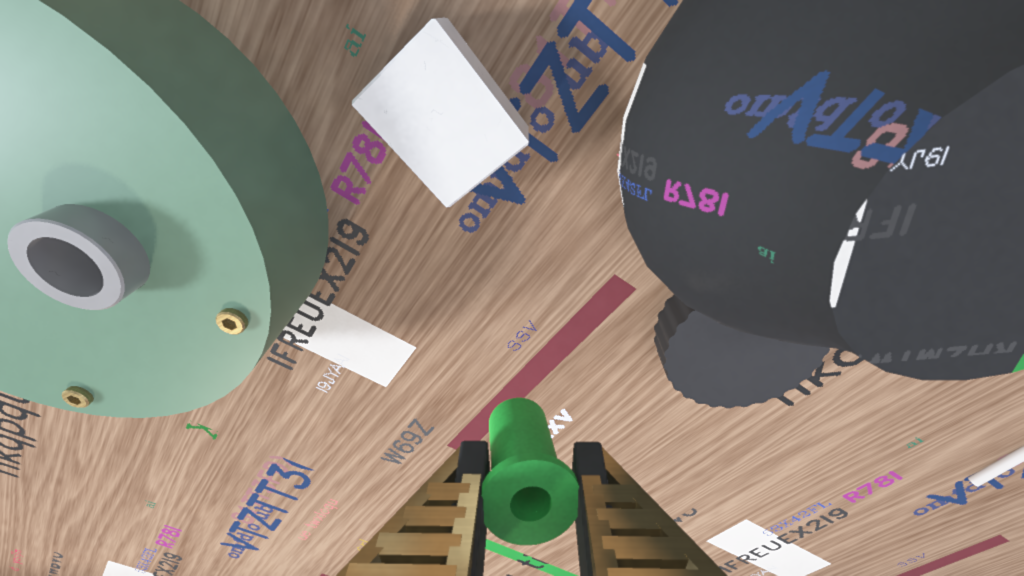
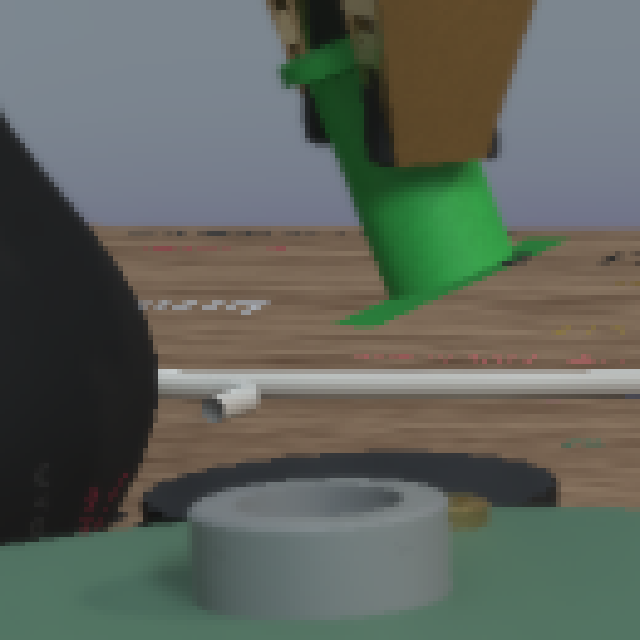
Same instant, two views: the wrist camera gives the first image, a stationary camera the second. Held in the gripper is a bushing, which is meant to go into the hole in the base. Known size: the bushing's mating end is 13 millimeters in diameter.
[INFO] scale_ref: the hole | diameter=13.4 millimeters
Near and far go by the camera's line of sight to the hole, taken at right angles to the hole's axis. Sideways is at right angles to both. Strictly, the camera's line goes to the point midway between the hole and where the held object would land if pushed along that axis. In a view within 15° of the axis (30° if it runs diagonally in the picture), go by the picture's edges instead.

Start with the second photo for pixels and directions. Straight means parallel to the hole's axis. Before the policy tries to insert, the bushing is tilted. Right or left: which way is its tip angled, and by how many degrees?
Right, 18 degrees

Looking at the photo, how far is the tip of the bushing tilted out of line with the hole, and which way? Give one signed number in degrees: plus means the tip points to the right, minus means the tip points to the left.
18°

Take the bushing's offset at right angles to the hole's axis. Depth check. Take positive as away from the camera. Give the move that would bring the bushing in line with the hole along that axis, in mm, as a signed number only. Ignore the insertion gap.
-94

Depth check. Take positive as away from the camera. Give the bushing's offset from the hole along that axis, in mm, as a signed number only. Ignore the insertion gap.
+94

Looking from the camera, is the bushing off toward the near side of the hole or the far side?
Far side

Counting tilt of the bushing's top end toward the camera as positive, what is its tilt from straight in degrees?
-2°

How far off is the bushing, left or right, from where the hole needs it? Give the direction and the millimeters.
12 mm right

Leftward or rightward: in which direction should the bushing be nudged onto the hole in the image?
Leftward

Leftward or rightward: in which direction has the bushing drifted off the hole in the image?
Rightward
